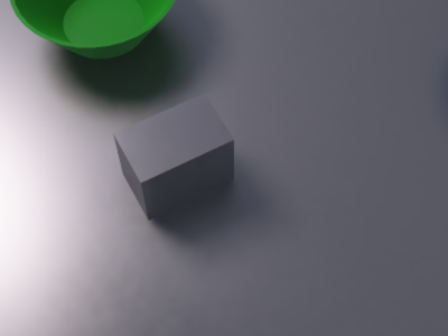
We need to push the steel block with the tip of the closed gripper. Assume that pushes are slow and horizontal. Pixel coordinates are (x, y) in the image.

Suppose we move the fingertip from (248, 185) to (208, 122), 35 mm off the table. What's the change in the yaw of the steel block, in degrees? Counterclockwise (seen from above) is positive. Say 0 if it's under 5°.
43
